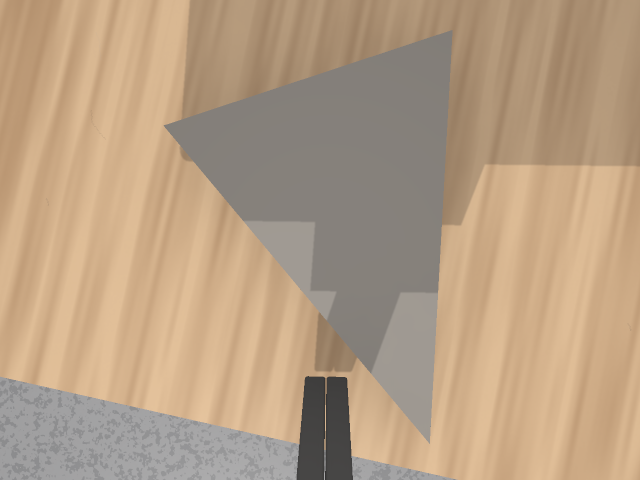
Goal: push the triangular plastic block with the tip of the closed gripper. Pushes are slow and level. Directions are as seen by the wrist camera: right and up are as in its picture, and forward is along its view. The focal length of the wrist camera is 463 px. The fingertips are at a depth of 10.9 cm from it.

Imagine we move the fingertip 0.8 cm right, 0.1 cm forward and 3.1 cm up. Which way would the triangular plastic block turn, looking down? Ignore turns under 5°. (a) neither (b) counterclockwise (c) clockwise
b

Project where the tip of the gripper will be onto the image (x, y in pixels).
[359, 265]

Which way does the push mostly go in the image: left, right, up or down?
up

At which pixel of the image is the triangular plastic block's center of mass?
[346, 201]

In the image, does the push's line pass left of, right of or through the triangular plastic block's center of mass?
Right of it
